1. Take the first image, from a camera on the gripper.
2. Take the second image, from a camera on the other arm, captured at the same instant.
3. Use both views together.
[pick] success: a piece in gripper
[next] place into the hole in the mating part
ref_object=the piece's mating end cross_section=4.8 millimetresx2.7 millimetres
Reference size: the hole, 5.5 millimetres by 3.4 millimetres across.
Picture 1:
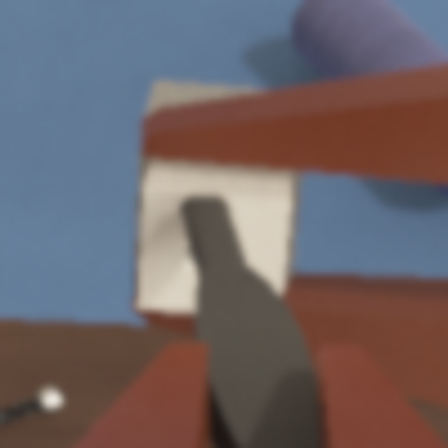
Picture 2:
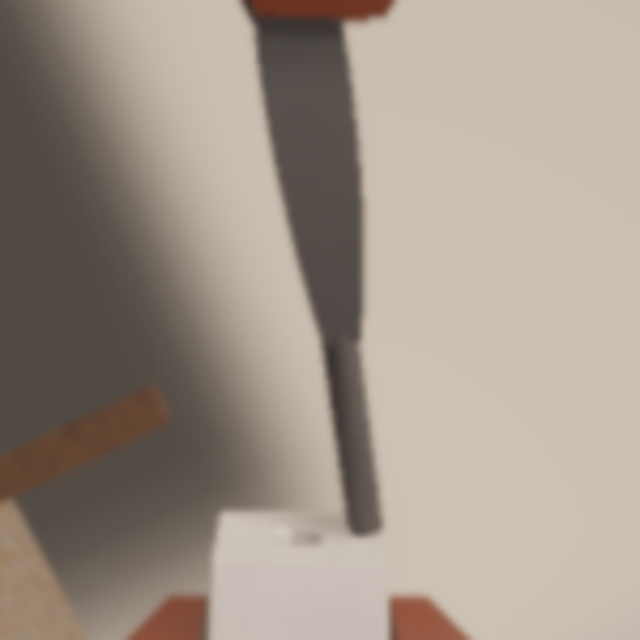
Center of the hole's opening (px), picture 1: (213, 255)
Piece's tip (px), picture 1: (203, 207)
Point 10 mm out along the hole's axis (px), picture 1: (209, 290)
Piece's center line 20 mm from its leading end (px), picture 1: (233, 307)
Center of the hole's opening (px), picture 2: (298, 536)
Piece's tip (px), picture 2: (364, 524)
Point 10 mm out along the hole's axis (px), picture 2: (298, 404)
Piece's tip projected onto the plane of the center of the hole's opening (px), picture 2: (364, 531)
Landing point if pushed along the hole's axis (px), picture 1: (204, 205)
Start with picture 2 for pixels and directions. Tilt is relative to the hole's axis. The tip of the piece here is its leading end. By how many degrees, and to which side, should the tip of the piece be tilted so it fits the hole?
8° to the left
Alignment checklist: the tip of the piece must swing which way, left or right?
left
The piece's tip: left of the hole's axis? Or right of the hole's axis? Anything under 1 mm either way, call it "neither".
Right
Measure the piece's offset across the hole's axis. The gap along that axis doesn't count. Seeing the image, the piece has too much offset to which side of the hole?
The right
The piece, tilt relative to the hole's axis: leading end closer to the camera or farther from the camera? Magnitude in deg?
10 degrees farther
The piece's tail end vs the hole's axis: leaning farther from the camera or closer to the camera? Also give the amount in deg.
10 degrees closer
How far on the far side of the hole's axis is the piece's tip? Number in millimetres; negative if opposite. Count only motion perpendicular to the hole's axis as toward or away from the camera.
1.3
